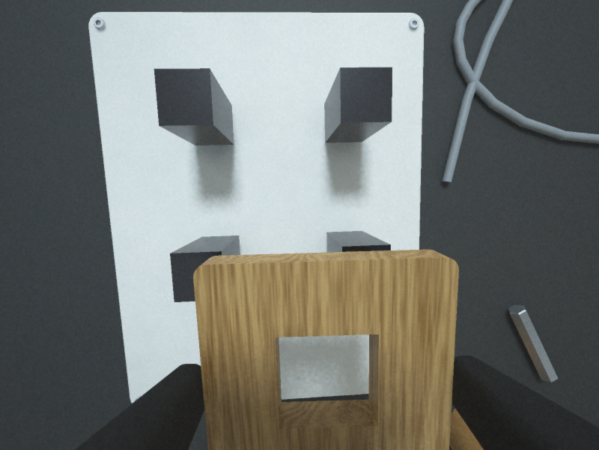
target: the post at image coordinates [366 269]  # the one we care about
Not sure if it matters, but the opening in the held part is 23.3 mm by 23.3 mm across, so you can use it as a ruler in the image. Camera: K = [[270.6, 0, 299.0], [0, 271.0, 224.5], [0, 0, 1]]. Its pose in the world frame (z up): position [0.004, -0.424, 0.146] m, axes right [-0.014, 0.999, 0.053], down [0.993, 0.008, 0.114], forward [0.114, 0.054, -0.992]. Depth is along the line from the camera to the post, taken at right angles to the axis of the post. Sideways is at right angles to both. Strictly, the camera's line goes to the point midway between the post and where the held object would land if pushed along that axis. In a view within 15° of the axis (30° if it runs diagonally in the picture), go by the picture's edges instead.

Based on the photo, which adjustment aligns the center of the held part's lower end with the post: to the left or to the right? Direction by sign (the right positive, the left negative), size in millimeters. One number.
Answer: +24.6

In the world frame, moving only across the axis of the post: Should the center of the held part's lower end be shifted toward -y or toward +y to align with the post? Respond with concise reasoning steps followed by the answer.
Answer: Move to the right ≈ 24.6 mm, along [-0.50, 0.87, 0.00]
Move further from the camera ≈ -4.6 mm, along [0.87, 0.50, 0.00]
y: 24.6 × 0.87 + -4.6 × 0.5 = 19.1 mm
So: +y

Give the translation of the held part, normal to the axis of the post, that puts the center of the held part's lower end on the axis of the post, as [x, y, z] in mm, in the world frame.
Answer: [-16.2, 19.0, 0.0]

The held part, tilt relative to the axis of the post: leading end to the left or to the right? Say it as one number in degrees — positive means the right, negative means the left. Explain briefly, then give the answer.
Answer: Leading end at (324, 360)
10 mm back along its center line: (328, 388)
If it were straight, that would be at (330, 387)
The difference has a component of 2.4 px to the left
At about 4.46 px/mm, that's 2.4 / 4.46 = 0.5 mm
Its back end leans asin(0.5 / 10) = 3° that way, so its leading end points to the right
So: +3

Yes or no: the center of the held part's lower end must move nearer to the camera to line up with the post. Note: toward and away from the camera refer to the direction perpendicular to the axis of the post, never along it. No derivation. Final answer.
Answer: Yes

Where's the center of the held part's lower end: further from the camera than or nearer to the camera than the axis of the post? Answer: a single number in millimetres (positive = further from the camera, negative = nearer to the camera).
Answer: +4.6

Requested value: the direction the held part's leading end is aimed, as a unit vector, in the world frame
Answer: [-0.02, 0.05, -1.00]

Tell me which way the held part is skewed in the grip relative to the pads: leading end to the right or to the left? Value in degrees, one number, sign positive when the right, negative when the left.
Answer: 0

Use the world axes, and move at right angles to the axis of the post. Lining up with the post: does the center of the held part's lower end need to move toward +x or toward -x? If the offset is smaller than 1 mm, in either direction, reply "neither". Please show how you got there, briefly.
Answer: Move to the right ≈ 24.6 mm, along [-0.50, 0.87, 0.00]
Move further from the camera ≈ -4.6 mm, along [0.87, 0.50, 0.00]
x: 24.6 × -0.5 + -4.6 × 0.87 = -16.3 mm
So: -x

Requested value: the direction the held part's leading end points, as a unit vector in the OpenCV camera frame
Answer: [0.00, -0.14, 0.99]

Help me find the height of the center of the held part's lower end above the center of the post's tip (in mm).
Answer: 28.2

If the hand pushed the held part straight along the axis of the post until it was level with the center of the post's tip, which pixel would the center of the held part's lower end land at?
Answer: (313, 313)
